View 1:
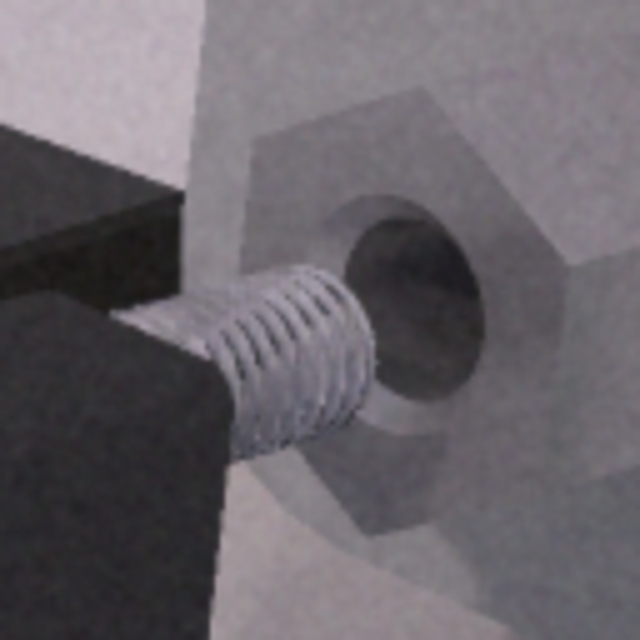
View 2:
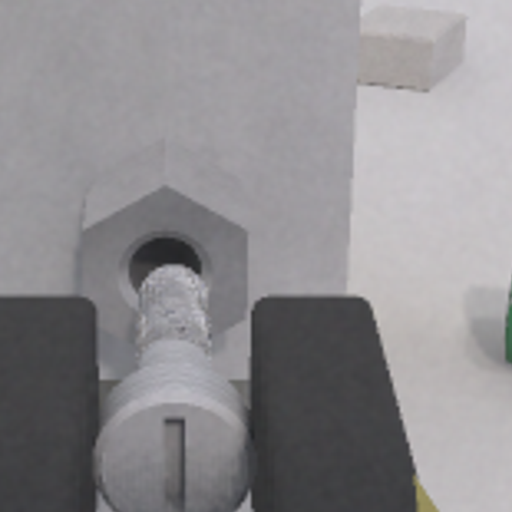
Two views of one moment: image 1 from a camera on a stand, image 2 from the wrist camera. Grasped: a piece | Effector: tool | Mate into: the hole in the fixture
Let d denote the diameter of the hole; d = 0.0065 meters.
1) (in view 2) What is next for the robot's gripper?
Shift the piece 1 mm left. Then push it straight in.
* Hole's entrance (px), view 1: (393, 315)
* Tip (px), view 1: (315, 348)
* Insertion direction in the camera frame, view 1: [0.72, -0.18, 0.66]
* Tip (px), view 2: (173, 296)
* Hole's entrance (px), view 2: (165, 275)
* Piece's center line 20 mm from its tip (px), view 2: (174, 397)
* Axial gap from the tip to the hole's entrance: 5 mm
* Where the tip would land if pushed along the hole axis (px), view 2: (173, 275)
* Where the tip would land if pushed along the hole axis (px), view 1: (408, 321)
